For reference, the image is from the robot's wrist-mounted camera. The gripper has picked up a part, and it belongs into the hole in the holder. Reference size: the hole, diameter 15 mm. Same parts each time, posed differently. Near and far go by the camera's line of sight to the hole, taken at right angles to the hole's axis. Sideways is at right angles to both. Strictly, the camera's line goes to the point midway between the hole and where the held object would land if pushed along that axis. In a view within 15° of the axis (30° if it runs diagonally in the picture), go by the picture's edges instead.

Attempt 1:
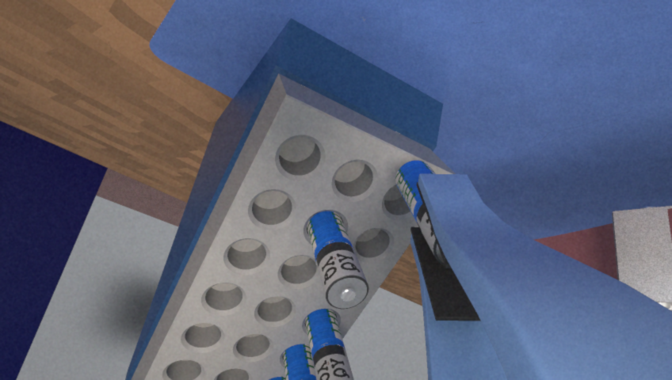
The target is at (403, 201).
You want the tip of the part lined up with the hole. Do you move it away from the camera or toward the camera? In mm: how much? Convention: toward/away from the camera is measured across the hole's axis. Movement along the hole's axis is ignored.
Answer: Away, 8.8 mm

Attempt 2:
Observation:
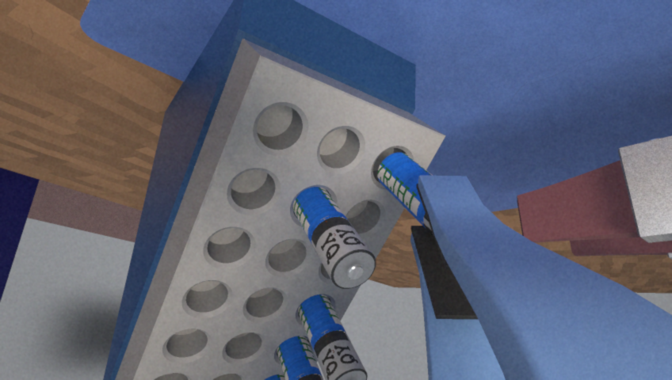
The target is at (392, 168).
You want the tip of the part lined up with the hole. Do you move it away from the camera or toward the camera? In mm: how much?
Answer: 0.0 mm

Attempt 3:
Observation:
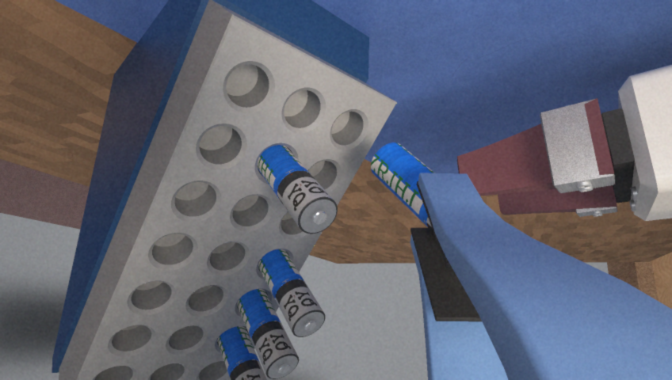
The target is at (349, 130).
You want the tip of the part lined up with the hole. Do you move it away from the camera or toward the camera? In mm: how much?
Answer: Toward, 0.1 mm

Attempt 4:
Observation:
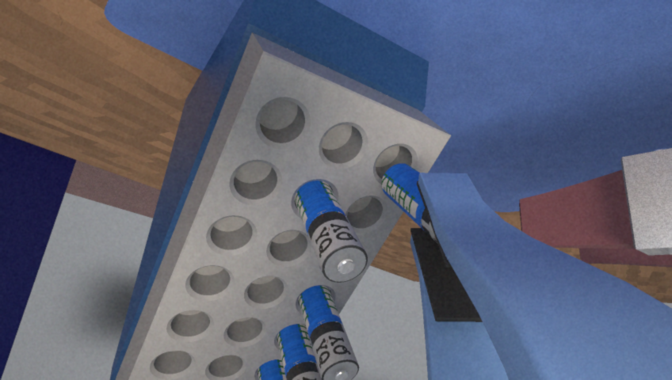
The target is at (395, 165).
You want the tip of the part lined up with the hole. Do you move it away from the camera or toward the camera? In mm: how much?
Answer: Toward, 4.6 mm

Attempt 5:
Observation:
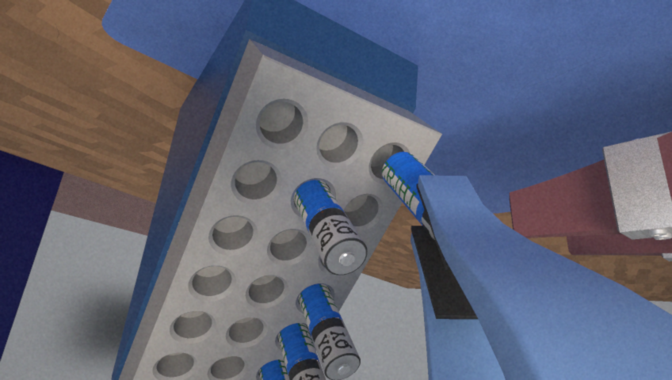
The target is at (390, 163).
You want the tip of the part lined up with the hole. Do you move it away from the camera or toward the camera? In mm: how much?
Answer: Away, 1.3 mm

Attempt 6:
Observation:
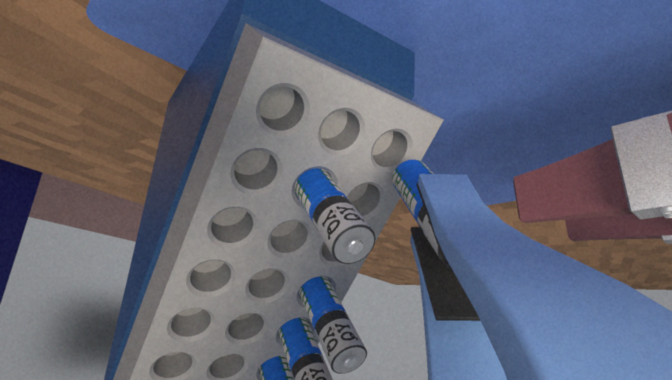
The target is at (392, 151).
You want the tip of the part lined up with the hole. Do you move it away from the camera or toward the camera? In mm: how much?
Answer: Toward, 8.3 mm

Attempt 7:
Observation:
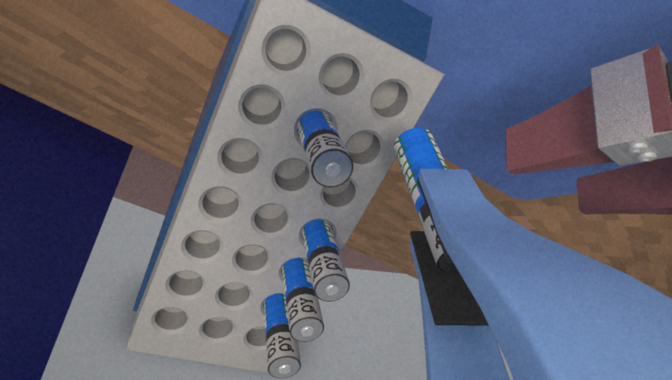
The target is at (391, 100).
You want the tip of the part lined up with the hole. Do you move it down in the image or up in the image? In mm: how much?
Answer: Up, 7.2 mm

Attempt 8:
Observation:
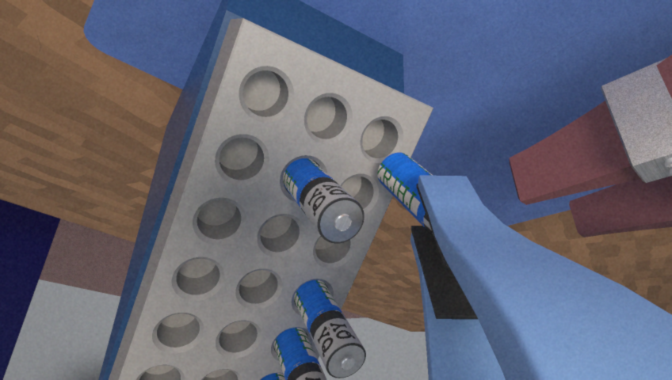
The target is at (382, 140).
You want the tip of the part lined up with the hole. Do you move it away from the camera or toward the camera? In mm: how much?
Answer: Toward, 7.1 mm
